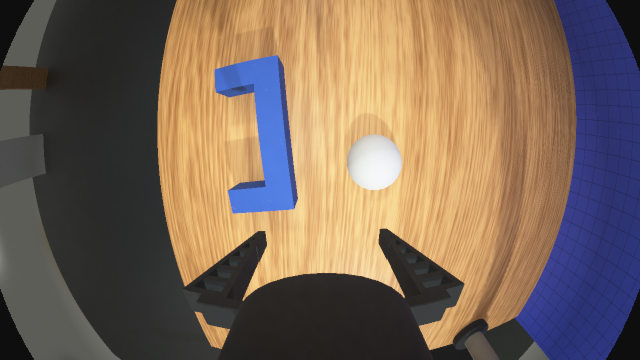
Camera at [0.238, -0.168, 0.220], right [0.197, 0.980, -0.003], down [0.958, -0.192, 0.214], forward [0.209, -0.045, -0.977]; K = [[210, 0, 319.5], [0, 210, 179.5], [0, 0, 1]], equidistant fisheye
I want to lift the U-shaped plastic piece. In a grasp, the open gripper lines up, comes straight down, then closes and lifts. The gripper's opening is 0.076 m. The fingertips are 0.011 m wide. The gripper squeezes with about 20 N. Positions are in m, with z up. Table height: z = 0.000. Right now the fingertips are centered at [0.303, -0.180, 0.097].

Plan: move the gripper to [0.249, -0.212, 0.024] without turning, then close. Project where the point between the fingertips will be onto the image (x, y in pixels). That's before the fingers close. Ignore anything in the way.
[277, 156]

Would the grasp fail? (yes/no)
no

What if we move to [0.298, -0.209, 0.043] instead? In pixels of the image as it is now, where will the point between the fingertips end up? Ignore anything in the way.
[289, 210]

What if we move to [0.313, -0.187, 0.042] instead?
[316, 221]
